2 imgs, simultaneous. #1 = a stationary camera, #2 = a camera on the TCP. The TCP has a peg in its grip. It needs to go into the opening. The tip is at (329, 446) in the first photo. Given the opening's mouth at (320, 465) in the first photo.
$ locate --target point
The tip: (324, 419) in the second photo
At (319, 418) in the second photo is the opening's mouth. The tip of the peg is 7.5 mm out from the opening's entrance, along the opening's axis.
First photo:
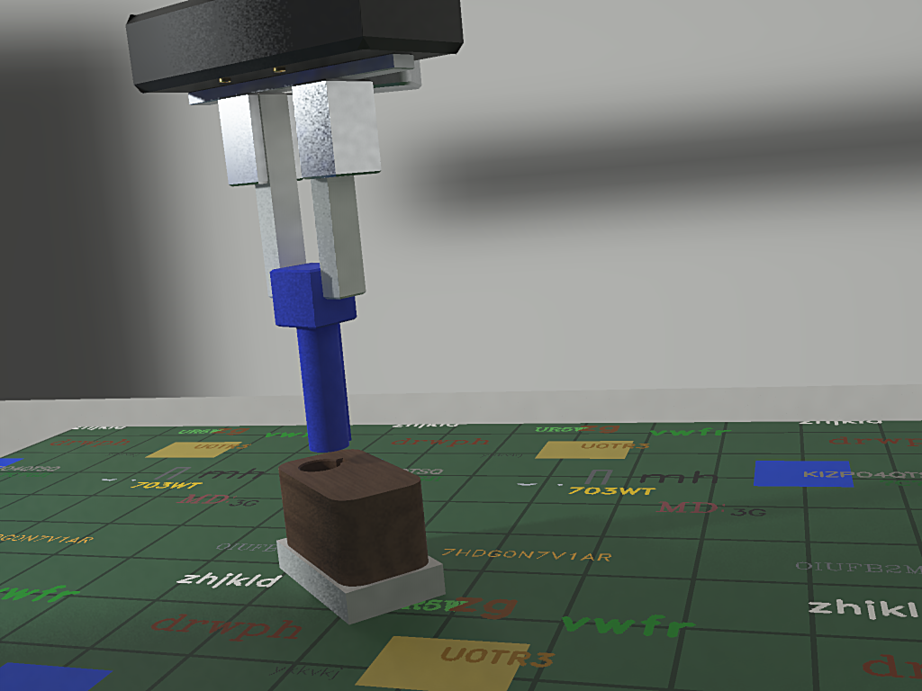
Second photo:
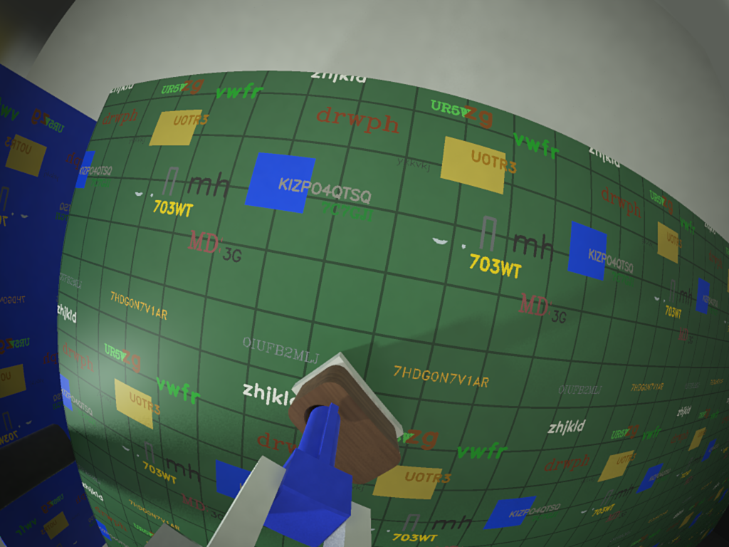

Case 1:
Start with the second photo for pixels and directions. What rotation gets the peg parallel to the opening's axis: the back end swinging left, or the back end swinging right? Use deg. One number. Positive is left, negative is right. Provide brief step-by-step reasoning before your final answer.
Tip at (324, 419)
50 mm back along its center line: (312, 470)
If it were straight, that would be at (310, 468)
The difference has a component of 2.0 px right
At about 2.33 px/mm, that's 2.0 / 2.33 = 0.9 mm
Its back end leans asin(0.9 / 50) = 1° that way, so its tip points left
Final answer: 1
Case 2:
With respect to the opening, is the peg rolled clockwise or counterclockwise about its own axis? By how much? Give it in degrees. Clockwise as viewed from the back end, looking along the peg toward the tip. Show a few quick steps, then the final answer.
Across its tip, its midline runs from (311, 411) to (338, 426)
Matched to the opening, that would run from (315, 408) to (334, 430)
So it's rolled about 21° counterclockwise
Final answer: counterclockwise, 21°
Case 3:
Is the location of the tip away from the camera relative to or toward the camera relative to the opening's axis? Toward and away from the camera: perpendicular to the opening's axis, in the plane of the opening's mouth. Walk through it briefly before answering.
The second photo: tip at (324, 419), opening at (319, 418)
The first photo: tip at (329, 446), opening at (320, 465)
Let g be the gap along the axis, d the offset away from the second photo's camera, and s the offset to the right in the second photo
s ≈ 3.2 mm
In the second photo it looks -0.5 mm out along the axis: 0.48 g + 0.88 d - 0.02 s = -0.5
In the first photo it looks 7.8 mm out along the axis: 0.96 g - 0.22 d - 0.14 s = 7.8
Solving: g = 7.5 mm, d = -4.6 mm
Final answer: toward
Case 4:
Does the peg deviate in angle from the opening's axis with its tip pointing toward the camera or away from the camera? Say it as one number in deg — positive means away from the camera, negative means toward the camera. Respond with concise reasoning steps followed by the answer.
If it were straight, the peg would be seen about 28° from end-on
It's seen about 29° from end-on
Its back end leans 29 - 28 = 1° away from the camera, so its tip points toward the camera
Final answer: -1
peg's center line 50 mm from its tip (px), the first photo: (318, 338)
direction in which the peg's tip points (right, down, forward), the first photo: [0.08, 0.98, 0.19]
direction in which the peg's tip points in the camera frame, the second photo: [-0.01, 0.00, 1.00]
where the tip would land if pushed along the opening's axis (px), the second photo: (326, 414)
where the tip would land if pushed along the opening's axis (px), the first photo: (331, 462)
